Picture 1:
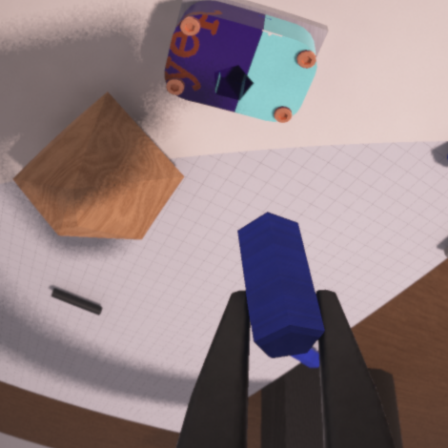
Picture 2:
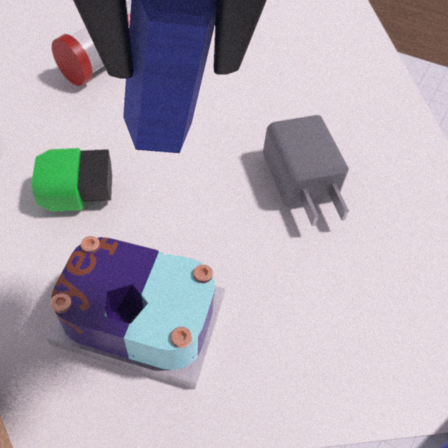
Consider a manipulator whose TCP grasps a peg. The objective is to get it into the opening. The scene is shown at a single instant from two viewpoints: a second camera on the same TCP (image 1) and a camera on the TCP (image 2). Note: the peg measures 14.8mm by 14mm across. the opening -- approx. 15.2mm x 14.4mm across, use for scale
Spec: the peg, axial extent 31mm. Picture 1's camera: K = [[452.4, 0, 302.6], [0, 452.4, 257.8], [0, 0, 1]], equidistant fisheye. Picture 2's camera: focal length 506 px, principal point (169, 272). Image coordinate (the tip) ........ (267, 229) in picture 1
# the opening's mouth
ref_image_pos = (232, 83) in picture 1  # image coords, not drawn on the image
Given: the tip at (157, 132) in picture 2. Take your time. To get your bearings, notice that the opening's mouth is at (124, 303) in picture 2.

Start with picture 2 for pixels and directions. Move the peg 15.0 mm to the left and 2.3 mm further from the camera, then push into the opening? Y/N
No. Tilt the peg's rear end 8.7° to the left and 5.8° further from the camera, pivoting on its tip. Roll it 19.0° clockwise, as seen from its rear end. Then make that move, and slide it straight in.
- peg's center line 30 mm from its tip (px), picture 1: (289, 340)
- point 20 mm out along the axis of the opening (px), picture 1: (226, 111)
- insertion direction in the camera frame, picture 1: [-0.03, -0.77, 0.64]
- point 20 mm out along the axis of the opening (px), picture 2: (117, 271)
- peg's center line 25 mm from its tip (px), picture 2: (173, 27)
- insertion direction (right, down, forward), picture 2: [0.03, 0.53, 0.84]
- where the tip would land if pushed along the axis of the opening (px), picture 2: (169, 302)
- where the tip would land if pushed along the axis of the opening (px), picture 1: (273, 83)
